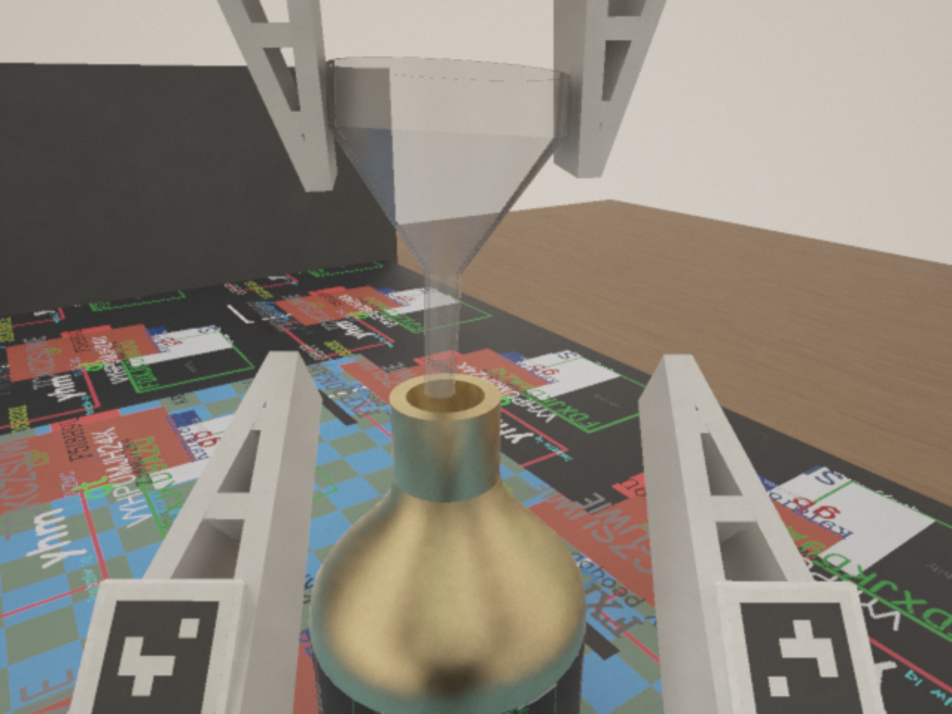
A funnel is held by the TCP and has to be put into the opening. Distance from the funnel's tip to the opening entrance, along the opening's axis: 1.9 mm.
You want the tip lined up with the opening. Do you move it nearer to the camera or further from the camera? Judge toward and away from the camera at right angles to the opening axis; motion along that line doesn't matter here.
Further

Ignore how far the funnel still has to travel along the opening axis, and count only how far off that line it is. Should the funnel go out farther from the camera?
Yes

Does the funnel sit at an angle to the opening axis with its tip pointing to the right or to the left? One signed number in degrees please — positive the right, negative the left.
-3

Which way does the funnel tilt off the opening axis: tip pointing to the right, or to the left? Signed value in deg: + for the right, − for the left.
-3

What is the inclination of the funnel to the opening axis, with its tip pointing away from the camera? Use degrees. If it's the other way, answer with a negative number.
-4
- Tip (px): x=439, y=392
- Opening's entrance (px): x=445, y=395
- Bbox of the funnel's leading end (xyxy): [424, 387, 454, 398]
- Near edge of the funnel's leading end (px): x=439, y=398
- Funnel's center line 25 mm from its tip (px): x=443, y=268
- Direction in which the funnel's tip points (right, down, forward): [-0.05, 0.95, 0.31]
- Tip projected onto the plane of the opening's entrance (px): x=439, y=401
